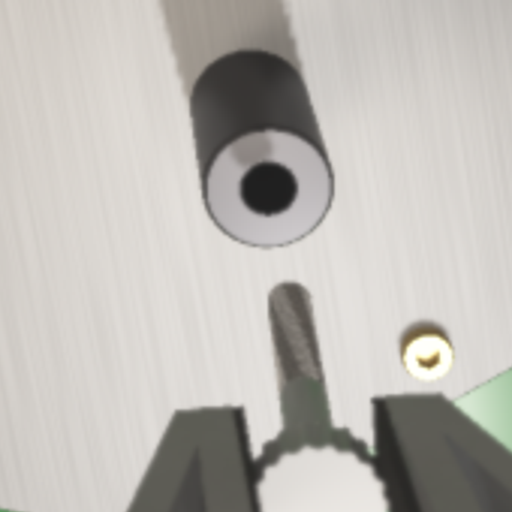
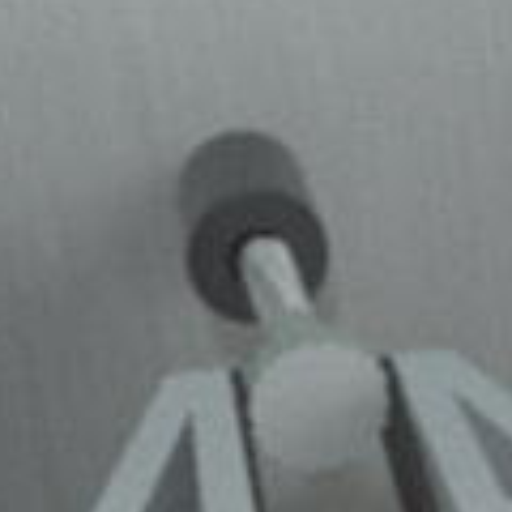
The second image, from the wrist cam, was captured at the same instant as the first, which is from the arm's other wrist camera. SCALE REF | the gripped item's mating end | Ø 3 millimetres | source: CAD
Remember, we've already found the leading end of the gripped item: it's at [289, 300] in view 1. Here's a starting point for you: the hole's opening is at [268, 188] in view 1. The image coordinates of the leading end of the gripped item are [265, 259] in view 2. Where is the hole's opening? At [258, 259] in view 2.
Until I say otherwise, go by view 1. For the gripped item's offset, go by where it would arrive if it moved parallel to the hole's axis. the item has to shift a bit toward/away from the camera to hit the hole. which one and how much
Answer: toward, 3 mm
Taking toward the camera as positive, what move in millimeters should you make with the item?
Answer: 3 mm
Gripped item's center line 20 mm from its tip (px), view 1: [314, 473]
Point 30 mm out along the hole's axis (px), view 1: [321, 420]
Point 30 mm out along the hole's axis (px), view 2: [303, 440]
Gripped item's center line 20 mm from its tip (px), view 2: [310, 383]
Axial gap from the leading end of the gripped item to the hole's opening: 10 mm
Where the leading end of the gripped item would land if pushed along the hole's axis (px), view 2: [252, 211]
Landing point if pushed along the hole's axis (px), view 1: [274, 232]
